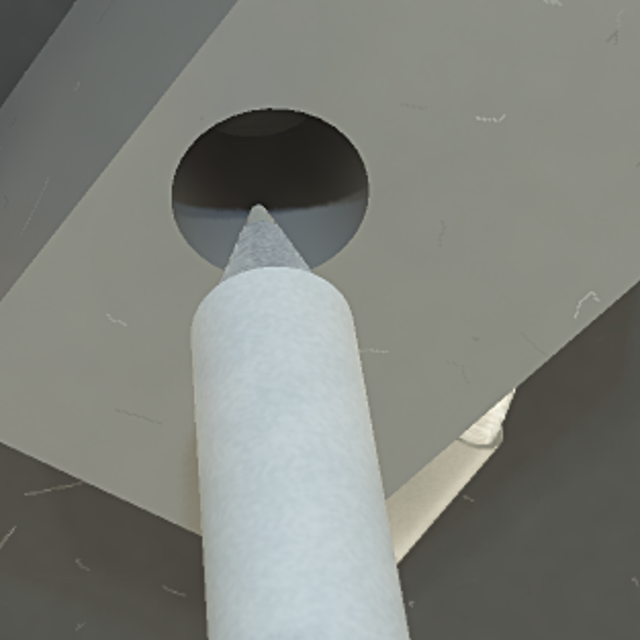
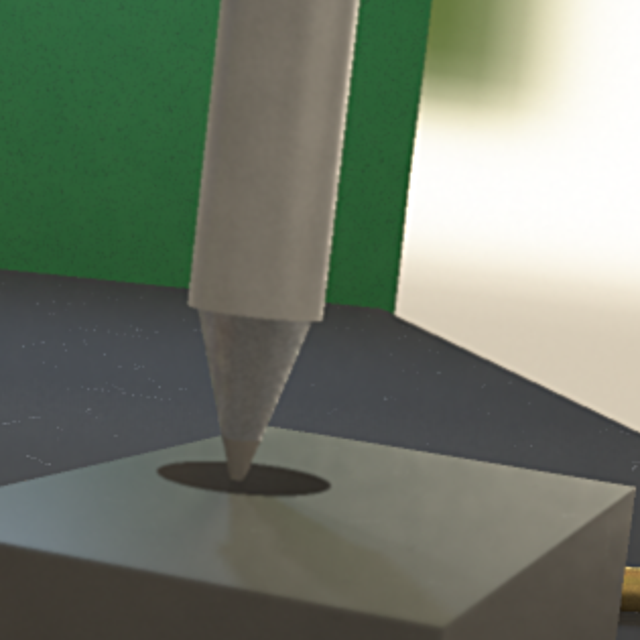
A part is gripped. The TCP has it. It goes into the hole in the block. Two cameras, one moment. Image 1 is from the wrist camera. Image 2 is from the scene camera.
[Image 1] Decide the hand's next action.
It's lined up and straight, so slide it straight in.
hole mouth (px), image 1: x=270, y=198
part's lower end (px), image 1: x=258, y=211
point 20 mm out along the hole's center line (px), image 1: x=284, y=307
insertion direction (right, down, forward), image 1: [-0.09, -0.75, 0.65]
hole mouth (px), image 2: x=245, y=477
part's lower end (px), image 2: x=237, y=478
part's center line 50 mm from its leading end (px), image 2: x=279, y=96
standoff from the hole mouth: 0.2 mm
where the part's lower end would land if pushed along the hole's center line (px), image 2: x=236, y=479
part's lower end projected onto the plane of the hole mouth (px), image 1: x=258, y=210
